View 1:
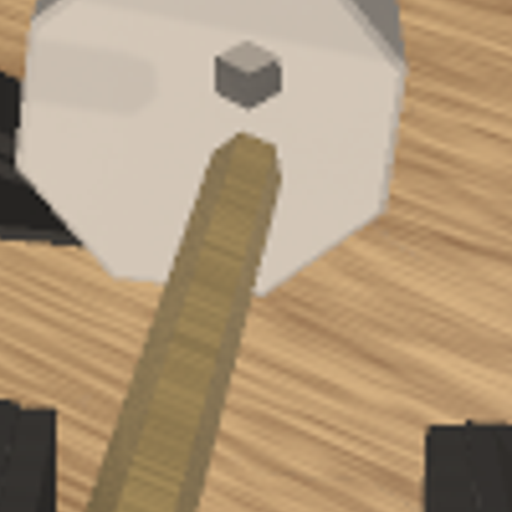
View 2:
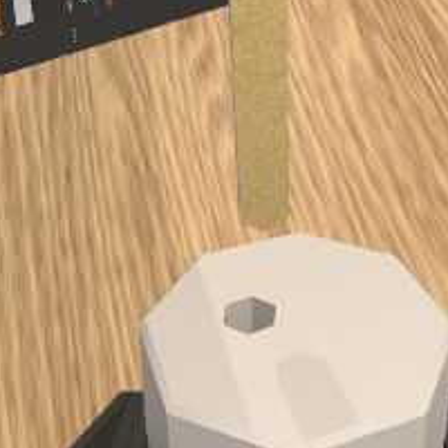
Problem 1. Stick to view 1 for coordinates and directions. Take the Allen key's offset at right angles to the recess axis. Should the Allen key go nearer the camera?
Yes
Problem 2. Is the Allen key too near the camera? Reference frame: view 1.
No
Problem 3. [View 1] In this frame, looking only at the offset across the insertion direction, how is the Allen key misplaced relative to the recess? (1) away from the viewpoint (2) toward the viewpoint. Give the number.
1
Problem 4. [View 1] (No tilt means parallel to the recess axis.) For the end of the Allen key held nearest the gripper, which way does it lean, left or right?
left
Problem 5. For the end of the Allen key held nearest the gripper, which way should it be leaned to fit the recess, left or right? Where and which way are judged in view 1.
right
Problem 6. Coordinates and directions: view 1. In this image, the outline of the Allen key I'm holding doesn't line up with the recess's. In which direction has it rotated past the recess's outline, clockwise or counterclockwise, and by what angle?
Counterclockwise, 10°.
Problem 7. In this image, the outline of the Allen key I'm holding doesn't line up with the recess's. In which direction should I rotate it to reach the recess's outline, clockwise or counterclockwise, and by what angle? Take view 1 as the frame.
Clockwise, 10°.
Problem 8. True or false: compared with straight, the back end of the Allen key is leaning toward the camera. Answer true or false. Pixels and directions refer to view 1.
true
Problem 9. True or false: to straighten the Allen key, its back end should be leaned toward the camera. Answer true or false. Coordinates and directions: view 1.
false
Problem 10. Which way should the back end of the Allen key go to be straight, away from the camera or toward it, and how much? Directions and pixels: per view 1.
Away from the camera, 4 degrees.
